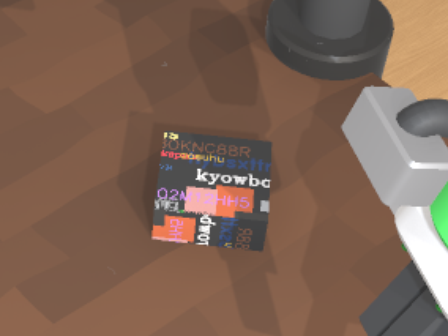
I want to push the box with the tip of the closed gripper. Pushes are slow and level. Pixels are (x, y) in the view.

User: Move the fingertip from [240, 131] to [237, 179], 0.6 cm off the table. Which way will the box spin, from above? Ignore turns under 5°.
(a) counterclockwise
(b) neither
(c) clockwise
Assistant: c
